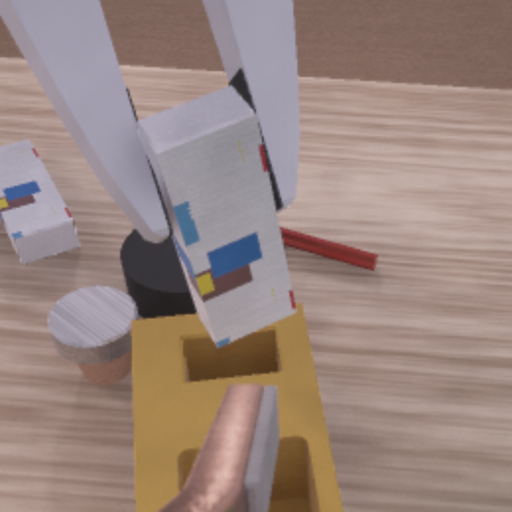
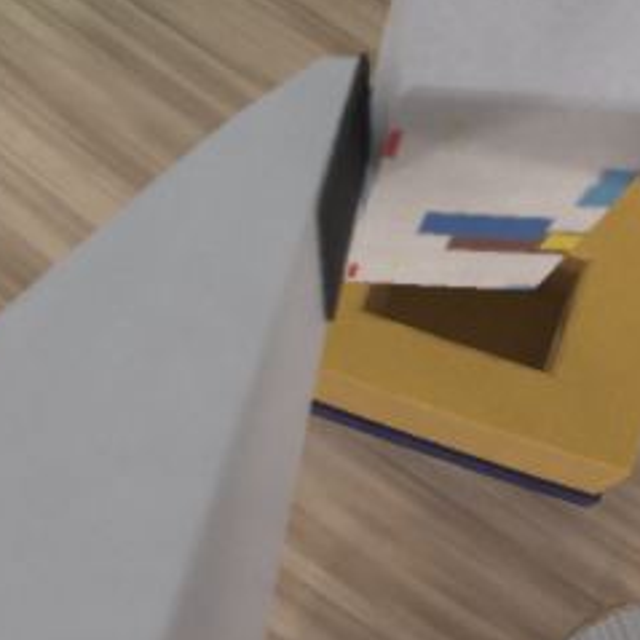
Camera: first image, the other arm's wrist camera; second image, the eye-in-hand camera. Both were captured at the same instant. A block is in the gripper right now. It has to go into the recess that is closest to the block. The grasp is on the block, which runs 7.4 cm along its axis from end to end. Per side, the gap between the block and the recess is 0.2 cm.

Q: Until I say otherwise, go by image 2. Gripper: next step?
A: Tilt the block's back end 7.0° to the left, pivoting on its leading end. Roll it 18.4° clockwise, as seen from its back end. Move the block 6.0 mm to the right and 3.3 mm toward the bottom of the picture. Then slide it straight in.
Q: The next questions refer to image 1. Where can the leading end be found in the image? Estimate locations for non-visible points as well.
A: [248, 316]
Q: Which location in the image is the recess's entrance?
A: [231, 353]
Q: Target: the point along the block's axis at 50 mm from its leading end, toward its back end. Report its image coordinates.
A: [214, 190]
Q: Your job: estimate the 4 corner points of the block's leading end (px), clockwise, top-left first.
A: [202, 319], [275, 287], [293, 313], [219, 346]
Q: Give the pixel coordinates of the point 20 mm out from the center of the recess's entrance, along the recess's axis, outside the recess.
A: [225, 309]
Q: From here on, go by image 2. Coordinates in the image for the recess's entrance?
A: [475, 284]
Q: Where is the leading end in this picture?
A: [440, 235]
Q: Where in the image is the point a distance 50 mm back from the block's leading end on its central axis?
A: [504, 114]
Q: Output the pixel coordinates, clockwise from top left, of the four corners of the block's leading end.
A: [354, 184], [526, 194], [527, 285], [350, 276]
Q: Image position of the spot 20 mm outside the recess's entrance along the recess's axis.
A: [482, 251]
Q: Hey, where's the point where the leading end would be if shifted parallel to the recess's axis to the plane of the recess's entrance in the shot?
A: [438, 264]
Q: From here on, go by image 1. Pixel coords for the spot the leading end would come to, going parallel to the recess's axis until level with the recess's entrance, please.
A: [251, 353]
